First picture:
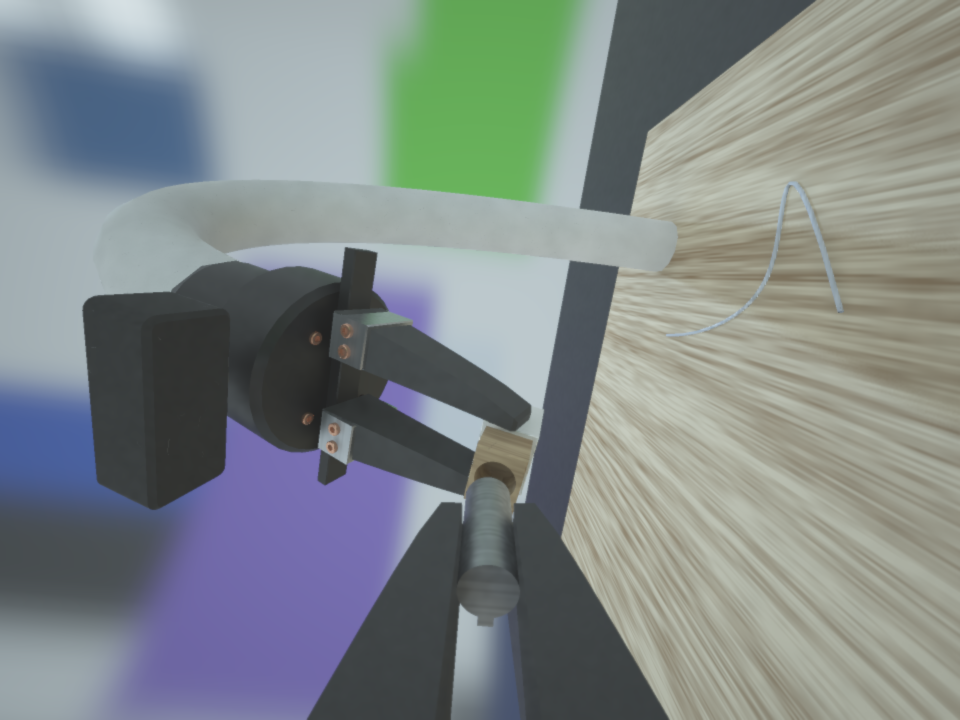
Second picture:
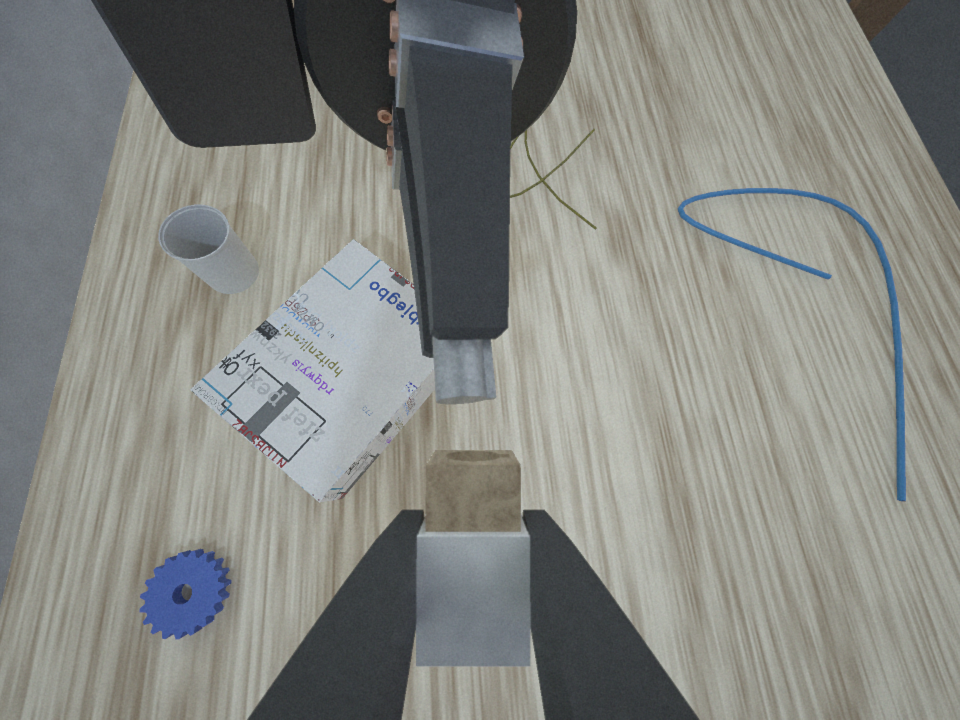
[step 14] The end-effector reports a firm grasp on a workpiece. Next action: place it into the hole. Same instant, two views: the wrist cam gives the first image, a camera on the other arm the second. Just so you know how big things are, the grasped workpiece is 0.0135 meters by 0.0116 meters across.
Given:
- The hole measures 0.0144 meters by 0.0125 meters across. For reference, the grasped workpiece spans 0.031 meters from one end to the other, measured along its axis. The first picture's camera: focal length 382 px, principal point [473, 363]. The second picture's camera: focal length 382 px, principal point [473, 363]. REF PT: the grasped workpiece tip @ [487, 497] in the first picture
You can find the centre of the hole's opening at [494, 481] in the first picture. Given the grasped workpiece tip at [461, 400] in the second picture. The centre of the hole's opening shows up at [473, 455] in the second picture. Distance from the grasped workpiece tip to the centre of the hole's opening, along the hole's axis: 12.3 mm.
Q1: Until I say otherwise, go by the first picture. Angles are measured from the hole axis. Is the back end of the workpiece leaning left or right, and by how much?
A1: Right, 11°
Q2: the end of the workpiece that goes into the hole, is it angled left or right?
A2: left
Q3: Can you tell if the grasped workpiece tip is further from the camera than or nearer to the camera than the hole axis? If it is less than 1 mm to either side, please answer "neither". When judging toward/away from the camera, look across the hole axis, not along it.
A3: Nearer
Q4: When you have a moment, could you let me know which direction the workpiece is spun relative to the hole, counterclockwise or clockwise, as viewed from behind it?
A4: Counterclockwise
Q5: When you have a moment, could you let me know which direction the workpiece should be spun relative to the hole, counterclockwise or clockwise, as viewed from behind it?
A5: Clockwise
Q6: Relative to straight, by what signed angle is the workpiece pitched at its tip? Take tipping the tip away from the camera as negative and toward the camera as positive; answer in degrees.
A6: -5°
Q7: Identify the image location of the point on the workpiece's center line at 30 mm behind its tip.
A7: [488, 588]
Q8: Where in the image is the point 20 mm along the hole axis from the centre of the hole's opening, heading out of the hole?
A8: [479, 524]
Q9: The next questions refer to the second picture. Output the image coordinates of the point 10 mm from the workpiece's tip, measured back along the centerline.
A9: [458, 357]
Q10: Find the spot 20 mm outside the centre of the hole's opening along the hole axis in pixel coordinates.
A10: [473, 366]
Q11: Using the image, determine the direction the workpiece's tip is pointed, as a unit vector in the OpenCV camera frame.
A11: [0.08, 0.97, -0.24]
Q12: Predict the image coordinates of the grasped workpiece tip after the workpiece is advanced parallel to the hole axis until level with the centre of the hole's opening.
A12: [461, 455]
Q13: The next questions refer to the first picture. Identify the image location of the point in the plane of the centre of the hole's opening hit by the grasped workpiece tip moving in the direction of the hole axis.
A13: [496, 473]
